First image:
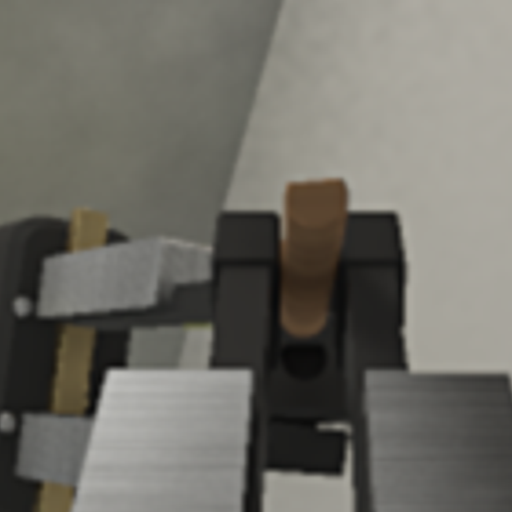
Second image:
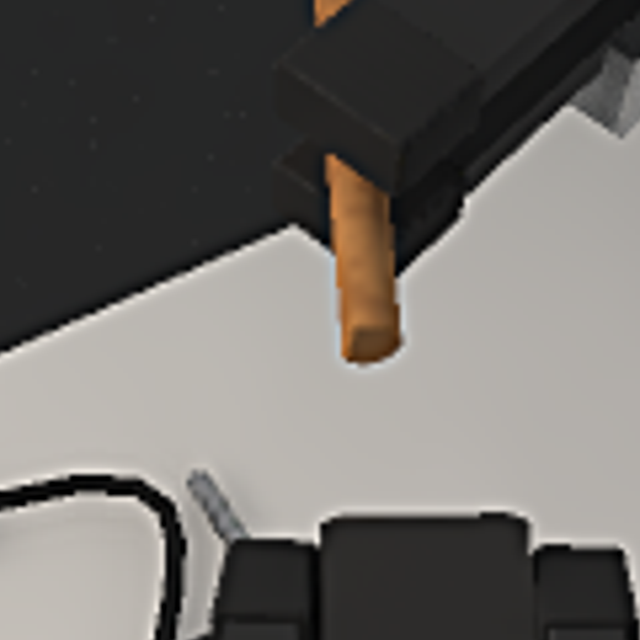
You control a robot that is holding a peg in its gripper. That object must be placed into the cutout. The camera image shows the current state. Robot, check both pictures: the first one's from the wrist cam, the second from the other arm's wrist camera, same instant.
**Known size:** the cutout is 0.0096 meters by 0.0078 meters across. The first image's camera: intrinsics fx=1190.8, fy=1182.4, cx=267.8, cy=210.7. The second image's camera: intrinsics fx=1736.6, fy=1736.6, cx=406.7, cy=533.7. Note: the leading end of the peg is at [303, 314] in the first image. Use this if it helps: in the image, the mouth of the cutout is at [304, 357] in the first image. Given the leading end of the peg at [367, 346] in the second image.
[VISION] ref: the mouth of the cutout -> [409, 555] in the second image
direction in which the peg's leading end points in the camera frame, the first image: [0.00, 0.30, 0.95]

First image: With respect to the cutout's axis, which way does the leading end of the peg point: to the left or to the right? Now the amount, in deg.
1.7 degrees left
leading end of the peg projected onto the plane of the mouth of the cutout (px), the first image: [303, 339]

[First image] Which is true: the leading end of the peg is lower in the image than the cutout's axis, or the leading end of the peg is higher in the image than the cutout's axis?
higher

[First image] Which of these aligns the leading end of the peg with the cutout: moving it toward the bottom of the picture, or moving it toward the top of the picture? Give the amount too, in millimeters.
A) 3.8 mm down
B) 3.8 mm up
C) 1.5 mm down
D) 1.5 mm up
A
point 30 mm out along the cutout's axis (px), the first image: [303, 333]
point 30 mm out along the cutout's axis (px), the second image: [398, 332]
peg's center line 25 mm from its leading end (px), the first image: [307, 281]
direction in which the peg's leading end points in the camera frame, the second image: [0.08, 0.87, -0.48]
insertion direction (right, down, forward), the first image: [0.03, 0.27, 0.96]
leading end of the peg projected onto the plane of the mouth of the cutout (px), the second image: [376, 554]

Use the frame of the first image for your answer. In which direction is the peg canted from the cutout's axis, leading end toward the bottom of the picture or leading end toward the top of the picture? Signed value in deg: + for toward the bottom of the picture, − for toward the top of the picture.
1.9

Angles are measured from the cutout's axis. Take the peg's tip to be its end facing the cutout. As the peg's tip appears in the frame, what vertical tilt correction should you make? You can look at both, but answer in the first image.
Tip tilted up
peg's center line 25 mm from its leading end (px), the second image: [353, 183]

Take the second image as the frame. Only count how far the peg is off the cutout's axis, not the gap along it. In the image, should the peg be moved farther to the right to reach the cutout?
Yes
